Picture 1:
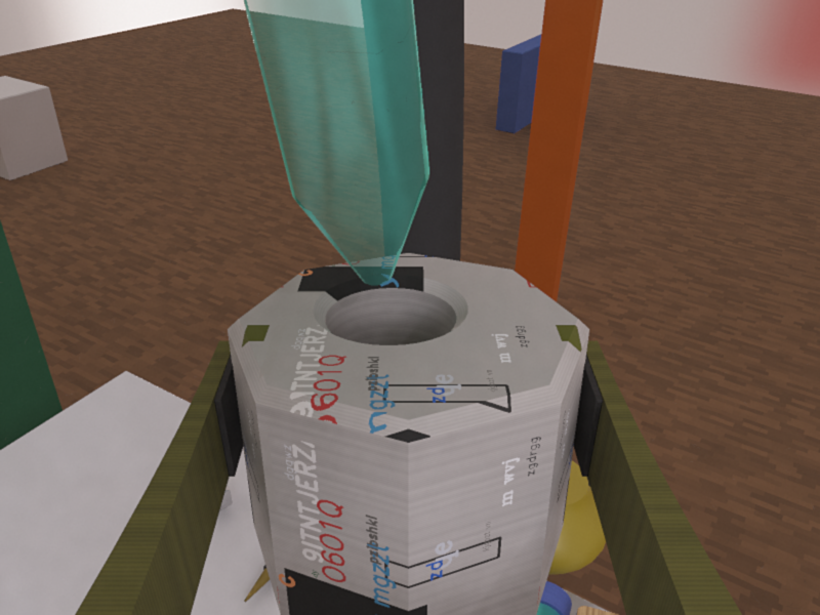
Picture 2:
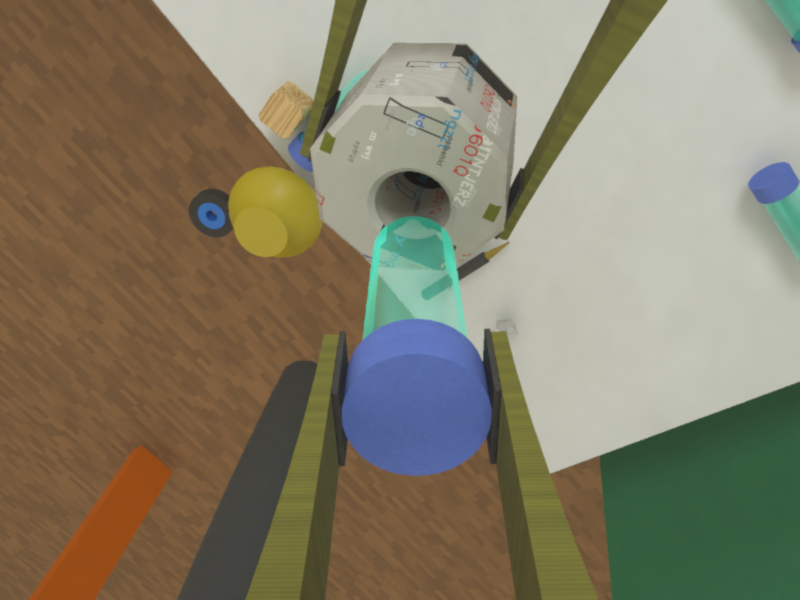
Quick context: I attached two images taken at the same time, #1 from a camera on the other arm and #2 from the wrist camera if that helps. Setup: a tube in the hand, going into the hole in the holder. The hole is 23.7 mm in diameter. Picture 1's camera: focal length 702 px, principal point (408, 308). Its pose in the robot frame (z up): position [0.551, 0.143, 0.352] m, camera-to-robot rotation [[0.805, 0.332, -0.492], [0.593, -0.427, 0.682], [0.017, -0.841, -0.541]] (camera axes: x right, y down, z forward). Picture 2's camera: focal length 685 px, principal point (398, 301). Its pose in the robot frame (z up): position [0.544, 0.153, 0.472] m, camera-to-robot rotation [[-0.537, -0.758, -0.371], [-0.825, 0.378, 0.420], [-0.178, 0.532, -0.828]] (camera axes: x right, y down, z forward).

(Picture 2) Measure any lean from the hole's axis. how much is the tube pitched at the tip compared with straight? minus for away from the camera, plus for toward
-14°
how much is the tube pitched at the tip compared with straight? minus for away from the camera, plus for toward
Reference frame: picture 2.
-14°
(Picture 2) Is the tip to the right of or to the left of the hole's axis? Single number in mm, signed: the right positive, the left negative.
+2.3
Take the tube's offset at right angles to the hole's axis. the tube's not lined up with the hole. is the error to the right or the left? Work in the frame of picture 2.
to the right
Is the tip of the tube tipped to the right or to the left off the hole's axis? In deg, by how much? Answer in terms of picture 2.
left, 7°
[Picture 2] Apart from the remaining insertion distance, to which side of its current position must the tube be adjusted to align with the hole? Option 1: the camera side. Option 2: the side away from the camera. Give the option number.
1
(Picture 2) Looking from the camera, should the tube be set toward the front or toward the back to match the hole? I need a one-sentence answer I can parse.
It should be set toward the front.
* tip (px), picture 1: (377, 275)
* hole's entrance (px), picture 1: (390, 306)
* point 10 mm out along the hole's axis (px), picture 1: (390, 254)
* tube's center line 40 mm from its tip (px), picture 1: (339, 56)
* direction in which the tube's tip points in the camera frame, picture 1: [0.11, 0.75, 0.66]
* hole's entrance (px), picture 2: (411, 209)
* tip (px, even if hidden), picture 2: (412, 228)
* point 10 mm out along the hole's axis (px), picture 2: (405, 226)
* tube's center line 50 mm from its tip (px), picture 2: (414, 304)
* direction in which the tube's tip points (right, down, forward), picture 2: [0.01, -0.46, 0.89]
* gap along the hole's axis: 4.8 mm
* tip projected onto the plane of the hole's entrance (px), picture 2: (415, 219)
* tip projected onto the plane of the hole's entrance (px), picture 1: (377, 299)
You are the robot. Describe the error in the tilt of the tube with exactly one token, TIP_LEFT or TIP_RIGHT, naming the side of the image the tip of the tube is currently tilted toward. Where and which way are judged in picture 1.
TIP_RIGHT
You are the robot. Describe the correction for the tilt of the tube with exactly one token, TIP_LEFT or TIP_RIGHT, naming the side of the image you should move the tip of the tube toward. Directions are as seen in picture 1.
TIP_LEFT
